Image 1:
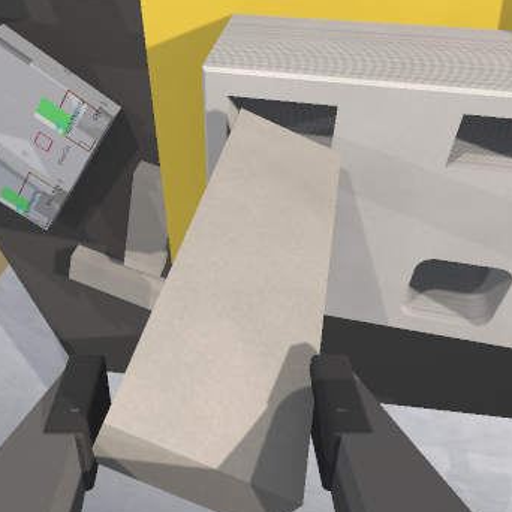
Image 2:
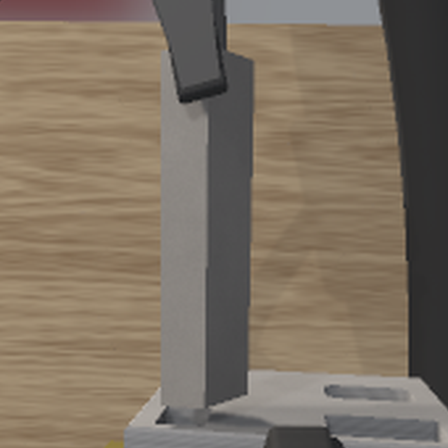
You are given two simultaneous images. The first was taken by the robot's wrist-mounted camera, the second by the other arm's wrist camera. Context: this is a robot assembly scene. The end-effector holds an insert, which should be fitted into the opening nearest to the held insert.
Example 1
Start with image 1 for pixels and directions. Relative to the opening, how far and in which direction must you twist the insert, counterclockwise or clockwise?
Twist it 20.9° counterclockwise.
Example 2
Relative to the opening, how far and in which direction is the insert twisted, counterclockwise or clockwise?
It's twisted 20.9° clockwise.
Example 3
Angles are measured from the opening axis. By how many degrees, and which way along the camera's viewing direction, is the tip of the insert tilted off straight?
2.7° away from the camera
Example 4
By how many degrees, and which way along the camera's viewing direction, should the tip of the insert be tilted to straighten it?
2.7° toward the camera
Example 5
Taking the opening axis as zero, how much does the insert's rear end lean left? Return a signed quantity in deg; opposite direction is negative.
-0.1
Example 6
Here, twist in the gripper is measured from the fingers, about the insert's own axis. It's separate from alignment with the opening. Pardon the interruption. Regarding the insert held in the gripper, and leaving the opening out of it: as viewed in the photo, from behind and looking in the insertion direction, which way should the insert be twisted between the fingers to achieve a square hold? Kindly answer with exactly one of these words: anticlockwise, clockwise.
anticlockwise
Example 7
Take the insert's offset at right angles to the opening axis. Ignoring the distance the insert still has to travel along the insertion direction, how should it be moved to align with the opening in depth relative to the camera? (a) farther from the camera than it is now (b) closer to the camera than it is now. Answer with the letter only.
b
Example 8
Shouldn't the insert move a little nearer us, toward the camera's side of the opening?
Yes
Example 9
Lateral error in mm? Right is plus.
2.6 mm
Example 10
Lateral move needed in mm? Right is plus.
-2.6 mm
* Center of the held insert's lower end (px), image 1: (280, 151)
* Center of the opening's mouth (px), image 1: (279, 124)
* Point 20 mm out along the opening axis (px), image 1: (266, 163)
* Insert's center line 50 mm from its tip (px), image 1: (247, 269)
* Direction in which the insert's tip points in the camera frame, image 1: [0.24, -0.66, 0.71]
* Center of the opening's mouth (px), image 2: (184, 415)
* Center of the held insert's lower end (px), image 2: (205, 400)
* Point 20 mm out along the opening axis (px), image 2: (188, 349)
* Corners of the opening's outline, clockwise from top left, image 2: (167, 405), (212, 408), (204, 426), (154, 423)
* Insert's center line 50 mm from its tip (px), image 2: (207, 228)
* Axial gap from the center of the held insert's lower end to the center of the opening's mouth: 4.8 mm
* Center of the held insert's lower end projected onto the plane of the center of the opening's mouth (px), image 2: (204, 415)
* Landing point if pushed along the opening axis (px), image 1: (283, 142)
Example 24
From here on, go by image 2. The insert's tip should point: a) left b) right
a
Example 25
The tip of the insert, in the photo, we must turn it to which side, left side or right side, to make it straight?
left
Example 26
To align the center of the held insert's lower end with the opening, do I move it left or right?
Left
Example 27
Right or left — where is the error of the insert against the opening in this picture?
Right
